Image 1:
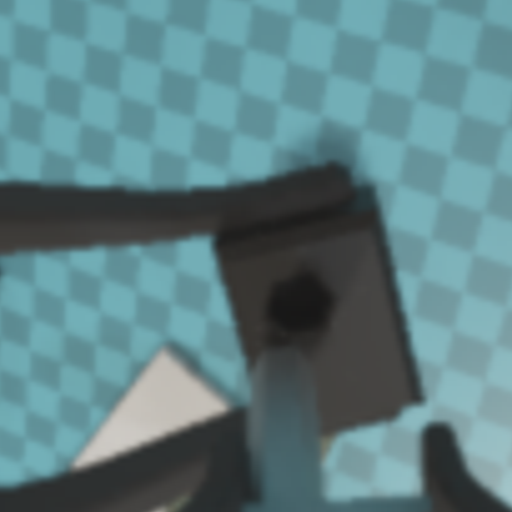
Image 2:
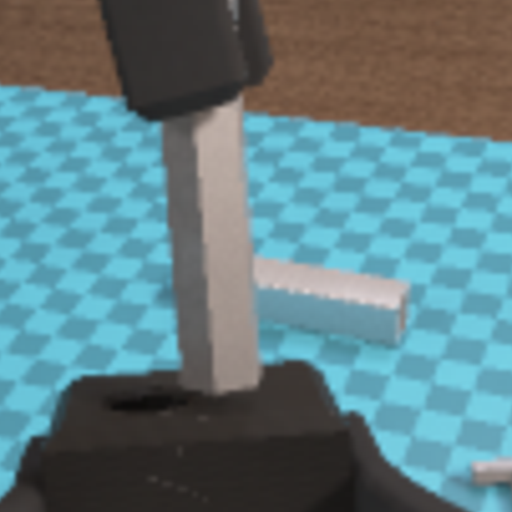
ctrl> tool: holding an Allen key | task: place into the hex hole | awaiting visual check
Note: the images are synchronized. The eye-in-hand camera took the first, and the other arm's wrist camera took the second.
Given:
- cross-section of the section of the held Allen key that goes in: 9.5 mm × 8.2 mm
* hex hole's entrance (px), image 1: (299, 307)
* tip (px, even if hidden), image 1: (281, 371)
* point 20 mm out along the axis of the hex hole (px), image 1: (304, 362)
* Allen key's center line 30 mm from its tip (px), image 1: (285, 468)
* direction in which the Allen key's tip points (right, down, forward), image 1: [-0.02, -0.36, 0.93]
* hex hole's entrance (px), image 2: (148, 399)
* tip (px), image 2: (222, 386)
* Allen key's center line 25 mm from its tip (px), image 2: (205, 160)
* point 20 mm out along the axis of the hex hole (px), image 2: (133, 226)
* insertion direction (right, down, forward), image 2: [0.09, 0.98, 0.17]
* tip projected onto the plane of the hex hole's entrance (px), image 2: (223, 405)
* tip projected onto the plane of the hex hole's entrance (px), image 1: (281, 365)
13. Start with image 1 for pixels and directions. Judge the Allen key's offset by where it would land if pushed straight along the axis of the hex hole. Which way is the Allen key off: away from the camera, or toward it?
away
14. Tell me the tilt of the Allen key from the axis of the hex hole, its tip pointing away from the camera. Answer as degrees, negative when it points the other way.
0
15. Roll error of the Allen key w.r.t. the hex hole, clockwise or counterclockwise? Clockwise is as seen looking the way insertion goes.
clockwise
